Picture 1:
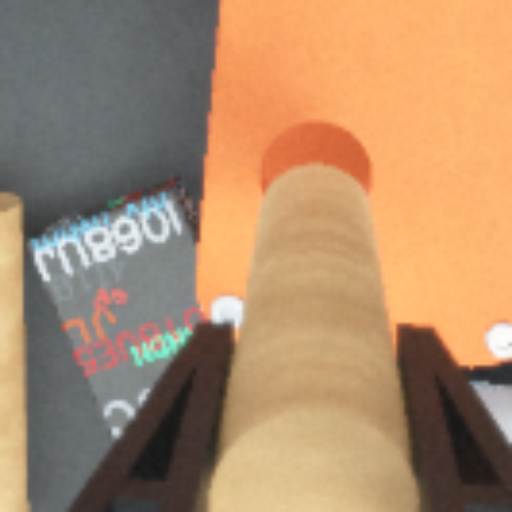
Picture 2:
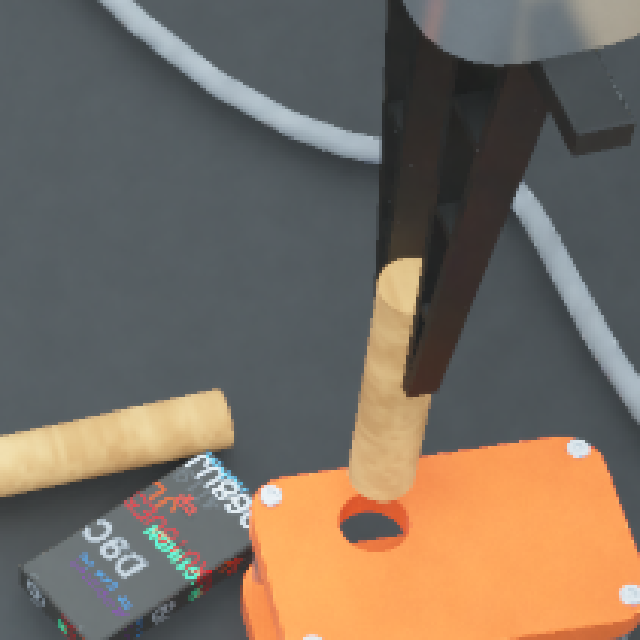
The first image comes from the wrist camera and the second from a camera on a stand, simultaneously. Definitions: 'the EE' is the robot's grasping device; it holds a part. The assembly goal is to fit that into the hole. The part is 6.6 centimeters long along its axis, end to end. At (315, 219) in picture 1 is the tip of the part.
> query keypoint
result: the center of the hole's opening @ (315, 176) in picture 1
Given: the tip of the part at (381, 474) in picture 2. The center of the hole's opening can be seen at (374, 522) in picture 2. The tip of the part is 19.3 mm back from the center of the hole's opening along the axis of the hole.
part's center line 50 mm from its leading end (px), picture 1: (314, 400)
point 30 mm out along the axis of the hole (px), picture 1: (315, 243)
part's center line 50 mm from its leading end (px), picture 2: (406, 335)
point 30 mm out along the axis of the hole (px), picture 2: (388, 445)
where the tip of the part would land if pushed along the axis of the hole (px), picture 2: (372, 522)
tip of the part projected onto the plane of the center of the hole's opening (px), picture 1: (315, 179)
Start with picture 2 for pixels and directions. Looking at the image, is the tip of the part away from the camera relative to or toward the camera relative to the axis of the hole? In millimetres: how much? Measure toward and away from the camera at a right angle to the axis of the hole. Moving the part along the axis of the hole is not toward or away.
toward, 0.2 mm
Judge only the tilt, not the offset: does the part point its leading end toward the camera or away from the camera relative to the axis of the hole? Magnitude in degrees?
0 deg
